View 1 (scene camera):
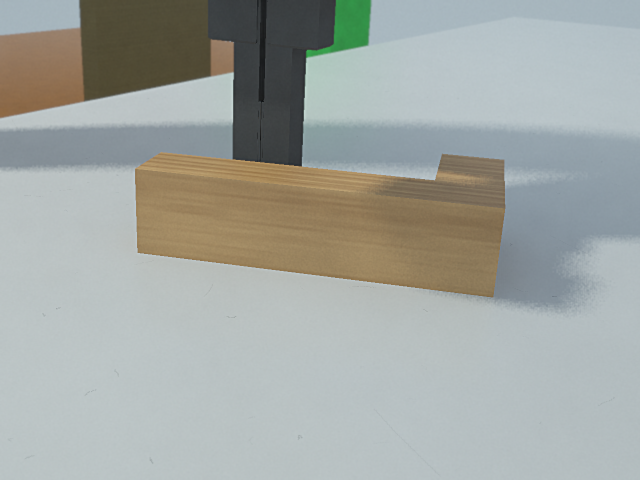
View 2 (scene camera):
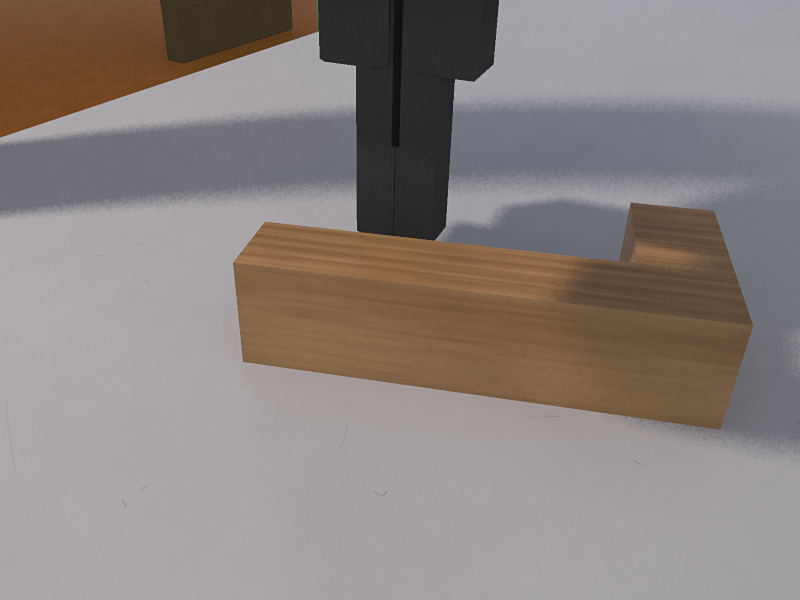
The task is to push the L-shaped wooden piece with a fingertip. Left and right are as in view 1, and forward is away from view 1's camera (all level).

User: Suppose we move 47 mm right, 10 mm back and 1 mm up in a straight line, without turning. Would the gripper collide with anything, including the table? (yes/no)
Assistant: no
